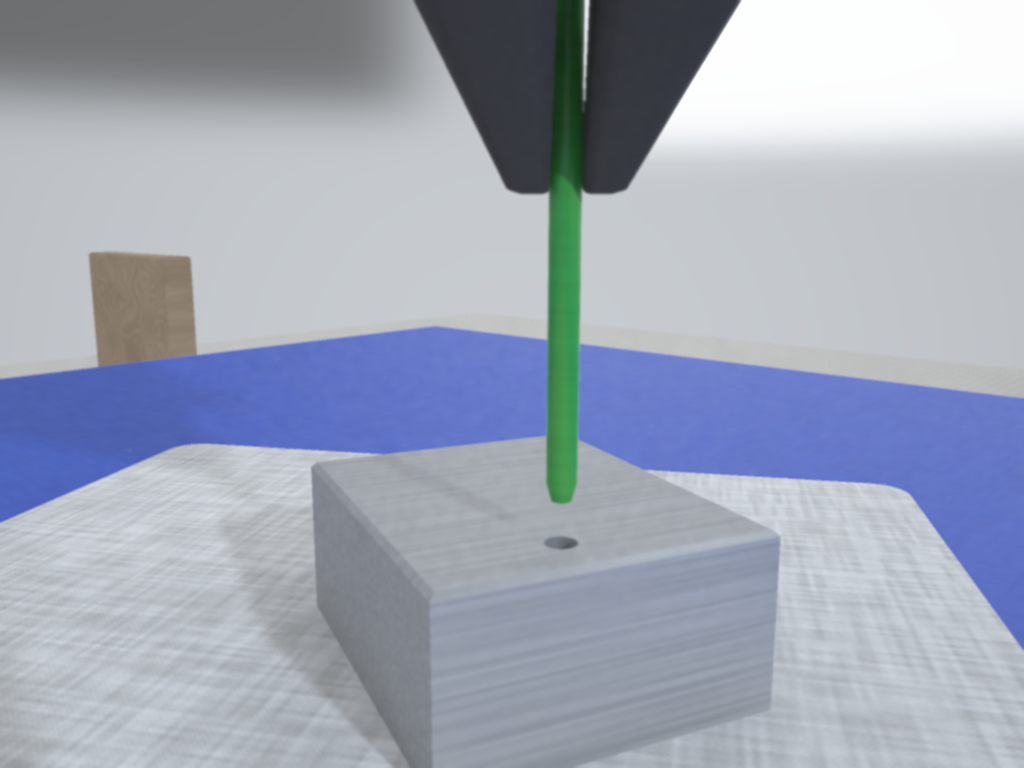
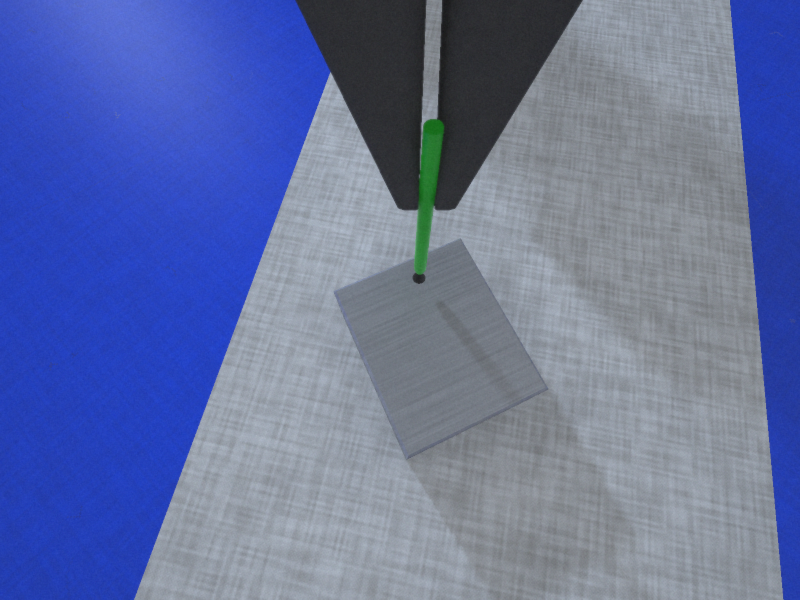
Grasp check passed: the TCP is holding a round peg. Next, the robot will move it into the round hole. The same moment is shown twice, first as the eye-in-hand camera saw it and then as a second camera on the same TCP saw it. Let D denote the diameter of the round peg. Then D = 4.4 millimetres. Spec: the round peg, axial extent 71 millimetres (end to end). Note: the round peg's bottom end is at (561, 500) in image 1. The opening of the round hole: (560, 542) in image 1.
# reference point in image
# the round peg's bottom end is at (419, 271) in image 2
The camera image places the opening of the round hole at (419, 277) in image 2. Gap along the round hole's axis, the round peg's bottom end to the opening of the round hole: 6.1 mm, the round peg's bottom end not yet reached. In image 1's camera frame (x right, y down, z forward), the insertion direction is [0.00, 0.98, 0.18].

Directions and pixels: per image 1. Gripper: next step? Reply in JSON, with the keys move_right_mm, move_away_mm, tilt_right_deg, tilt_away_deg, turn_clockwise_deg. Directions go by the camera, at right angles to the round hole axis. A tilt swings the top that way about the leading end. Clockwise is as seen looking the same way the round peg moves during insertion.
{"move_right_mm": 0.0, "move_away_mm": 0.0, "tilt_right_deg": 0, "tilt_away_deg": 0, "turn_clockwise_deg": 0}
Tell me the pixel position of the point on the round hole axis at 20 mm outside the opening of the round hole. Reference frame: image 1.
(562, 401)
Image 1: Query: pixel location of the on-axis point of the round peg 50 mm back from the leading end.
(566, 123)
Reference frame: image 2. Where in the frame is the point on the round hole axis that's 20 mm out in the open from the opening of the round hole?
(421, 253)
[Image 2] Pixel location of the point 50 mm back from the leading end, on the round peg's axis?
(427, 187)
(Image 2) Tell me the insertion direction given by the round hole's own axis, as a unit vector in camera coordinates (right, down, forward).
[0.00, 0.36, 0.93]
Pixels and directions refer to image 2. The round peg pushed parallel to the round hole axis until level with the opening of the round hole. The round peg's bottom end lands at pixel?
(418, 277)
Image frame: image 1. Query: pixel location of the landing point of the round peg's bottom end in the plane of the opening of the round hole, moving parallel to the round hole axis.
(560, 542)
